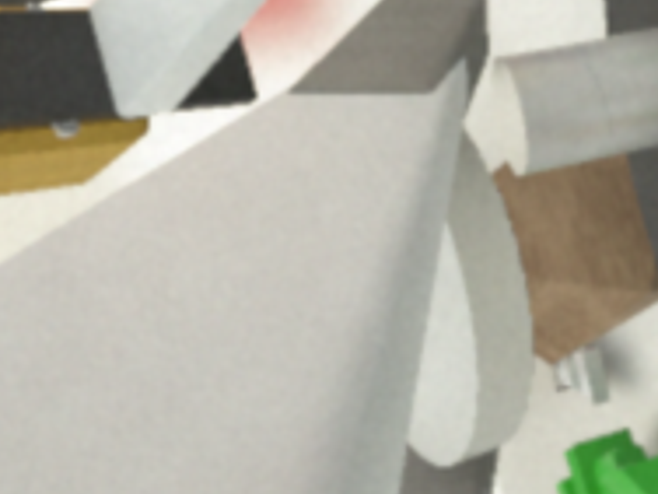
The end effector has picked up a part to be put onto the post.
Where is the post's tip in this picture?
(507, 116)
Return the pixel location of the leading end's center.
(443, 267)
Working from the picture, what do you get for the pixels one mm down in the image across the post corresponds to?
8.6
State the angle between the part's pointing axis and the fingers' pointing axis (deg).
57
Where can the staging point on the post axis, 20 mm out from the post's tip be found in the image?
(333, 151)
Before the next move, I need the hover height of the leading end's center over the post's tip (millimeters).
10.1
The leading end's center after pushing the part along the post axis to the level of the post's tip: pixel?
(524, 248)
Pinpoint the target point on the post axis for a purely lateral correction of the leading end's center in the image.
(421, 133)
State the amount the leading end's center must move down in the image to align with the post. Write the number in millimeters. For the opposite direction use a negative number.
-15.7
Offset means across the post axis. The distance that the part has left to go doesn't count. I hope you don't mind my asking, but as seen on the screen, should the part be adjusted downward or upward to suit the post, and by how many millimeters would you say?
Upward, 15.7 mm
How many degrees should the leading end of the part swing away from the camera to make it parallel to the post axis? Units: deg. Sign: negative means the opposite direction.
-14
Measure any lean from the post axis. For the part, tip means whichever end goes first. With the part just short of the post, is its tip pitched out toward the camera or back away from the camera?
Back away from the camera
